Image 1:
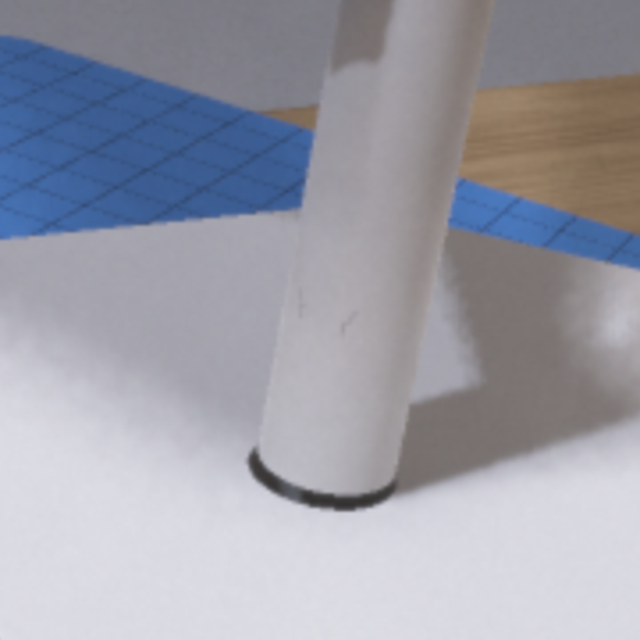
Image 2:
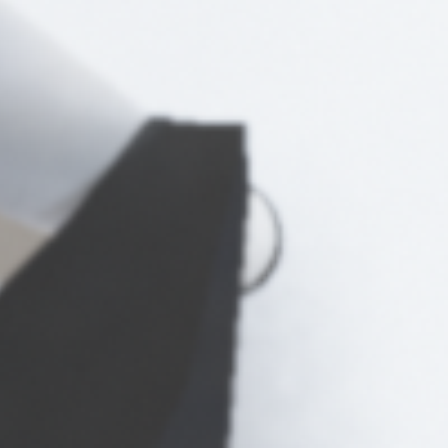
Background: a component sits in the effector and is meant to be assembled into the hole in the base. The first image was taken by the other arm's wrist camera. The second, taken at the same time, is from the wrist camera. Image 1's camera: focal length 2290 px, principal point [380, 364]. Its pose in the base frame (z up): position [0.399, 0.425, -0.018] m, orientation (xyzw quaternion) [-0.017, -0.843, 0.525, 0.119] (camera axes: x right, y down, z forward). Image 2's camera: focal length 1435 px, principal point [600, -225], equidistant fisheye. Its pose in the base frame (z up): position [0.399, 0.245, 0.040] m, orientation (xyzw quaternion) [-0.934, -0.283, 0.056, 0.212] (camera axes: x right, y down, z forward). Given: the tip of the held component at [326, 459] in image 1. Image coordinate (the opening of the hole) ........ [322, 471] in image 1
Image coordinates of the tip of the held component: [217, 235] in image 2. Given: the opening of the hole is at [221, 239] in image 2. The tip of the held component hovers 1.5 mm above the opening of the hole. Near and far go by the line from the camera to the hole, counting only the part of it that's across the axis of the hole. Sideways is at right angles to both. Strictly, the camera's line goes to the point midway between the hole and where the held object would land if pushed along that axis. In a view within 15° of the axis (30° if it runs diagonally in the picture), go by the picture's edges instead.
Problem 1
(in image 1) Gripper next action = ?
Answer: It's lined up and straight, so push it straight in.
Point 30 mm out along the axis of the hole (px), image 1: [379, 178]
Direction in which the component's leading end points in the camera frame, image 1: [-0.18, 0.89, 0.42]
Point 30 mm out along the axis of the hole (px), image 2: [144, 198]
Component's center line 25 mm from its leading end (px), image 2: [155, 201]
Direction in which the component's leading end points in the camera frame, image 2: [-0.02, 0.43, 0.90]
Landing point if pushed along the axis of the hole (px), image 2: [220, 237]
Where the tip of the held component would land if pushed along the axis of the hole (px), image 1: [324, 473]
